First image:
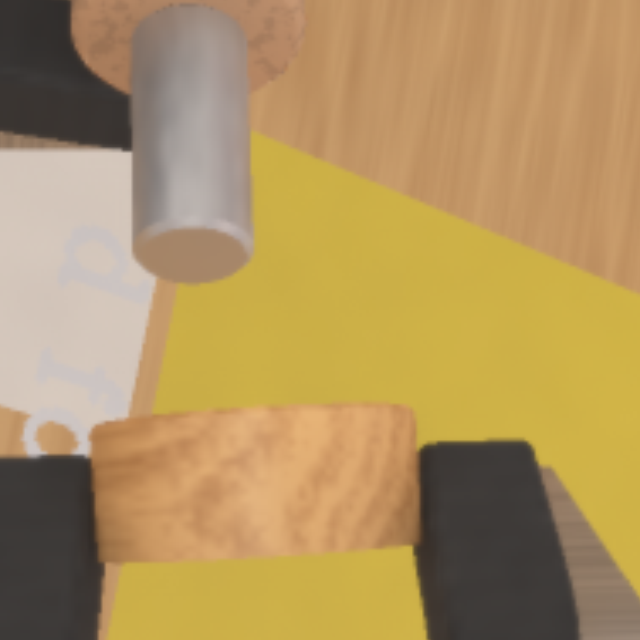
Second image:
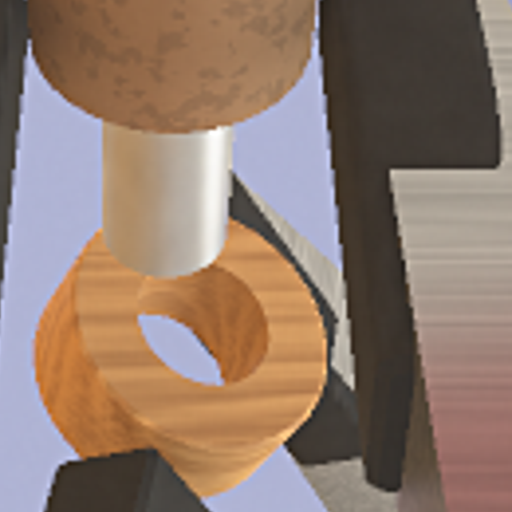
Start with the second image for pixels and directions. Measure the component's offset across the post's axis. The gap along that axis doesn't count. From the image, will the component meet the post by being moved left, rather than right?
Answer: Yes
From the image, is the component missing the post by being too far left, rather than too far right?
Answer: No
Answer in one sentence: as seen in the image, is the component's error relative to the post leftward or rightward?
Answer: Its error is rightward.
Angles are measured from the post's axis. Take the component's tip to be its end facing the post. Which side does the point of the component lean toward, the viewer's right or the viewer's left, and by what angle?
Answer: The viewer's right, 21°
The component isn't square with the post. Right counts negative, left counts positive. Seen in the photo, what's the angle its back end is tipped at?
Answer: 21°
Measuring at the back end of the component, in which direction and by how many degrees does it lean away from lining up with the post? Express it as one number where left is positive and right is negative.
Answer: +21°
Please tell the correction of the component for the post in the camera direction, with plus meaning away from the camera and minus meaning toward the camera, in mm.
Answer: -2.9 mm
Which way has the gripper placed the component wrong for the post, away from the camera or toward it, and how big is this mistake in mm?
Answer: Away from the camera, 2.9 mm.
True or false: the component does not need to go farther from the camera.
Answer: True
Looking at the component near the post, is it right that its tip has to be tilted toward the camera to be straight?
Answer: No
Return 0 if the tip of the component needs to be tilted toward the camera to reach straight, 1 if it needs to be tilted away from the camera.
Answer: 1
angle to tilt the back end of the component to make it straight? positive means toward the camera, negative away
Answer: +5°
